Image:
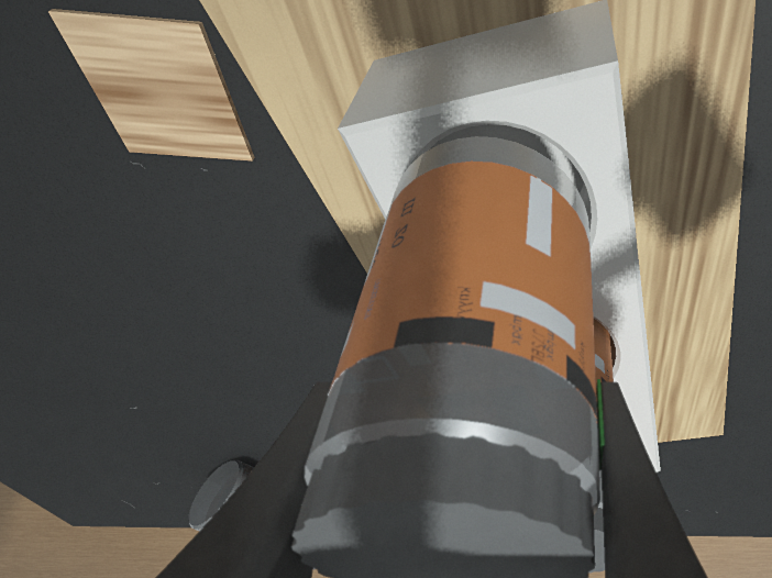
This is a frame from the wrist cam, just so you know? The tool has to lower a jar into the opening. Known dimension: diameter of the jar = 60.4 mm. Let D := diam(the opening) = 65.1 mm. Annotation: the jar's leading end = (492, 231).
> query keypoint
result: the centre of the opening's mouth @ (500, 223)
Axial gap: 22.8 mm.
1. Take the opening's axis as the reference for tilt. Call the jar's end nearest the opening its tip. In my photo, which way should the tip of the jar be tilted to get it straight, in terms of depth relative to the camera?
Away from the camera

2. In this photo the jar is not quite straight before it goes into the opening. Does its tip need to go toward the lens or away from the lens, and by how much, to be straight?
Away from the lens, 2°

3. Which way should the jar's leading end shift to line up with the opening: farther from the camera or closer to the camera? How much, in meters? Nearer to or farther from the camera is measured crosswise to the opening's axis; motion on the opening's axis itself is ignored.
Farther, 0.0114 m

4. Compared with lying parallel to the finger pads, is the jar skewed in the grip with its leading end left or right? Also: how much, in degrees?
Right, 1°

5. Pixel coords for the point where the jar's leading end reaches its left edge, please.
(400, 215)

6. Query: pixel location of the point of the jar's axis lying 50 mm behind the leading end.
(477, 350)

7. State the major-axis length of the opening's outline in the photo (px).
187 px

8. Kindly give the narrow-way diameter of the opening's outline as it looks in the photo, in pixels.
164 px

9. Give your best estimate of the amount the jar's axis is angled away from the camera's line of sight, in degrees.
36°

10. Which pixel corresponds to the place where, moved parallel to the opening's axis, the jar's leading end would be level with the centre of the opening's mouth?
(497, 192)
